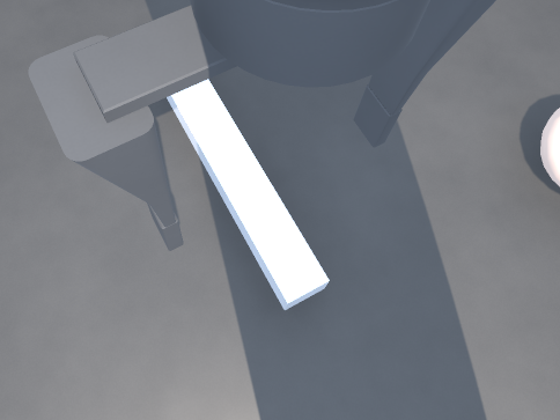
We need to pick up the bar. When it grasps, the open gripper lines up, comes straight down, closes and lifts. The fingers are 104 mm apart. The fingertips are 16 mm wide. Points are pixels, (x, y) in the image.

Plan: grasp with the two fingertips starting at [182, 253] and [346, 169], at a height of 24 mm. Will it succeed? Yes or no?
No
